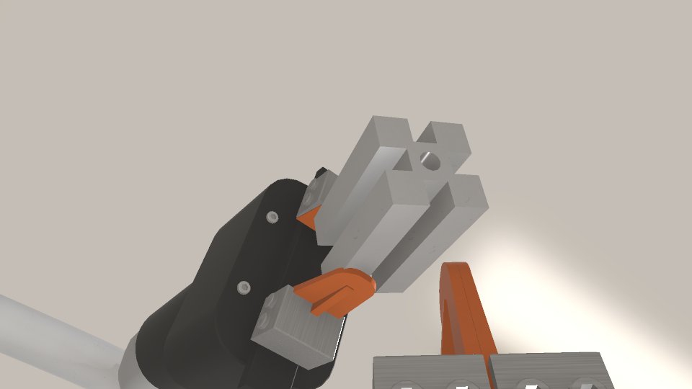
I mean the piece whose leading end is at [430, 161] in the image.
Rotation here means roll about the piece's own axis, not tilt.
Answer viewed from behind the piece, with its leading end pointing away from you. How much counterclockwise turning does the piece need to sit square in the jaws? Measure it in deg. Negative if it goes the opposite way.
24.2

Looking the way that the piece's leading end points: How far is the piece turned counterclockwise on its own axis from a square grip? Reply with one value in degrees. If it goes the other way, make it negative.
-24.2
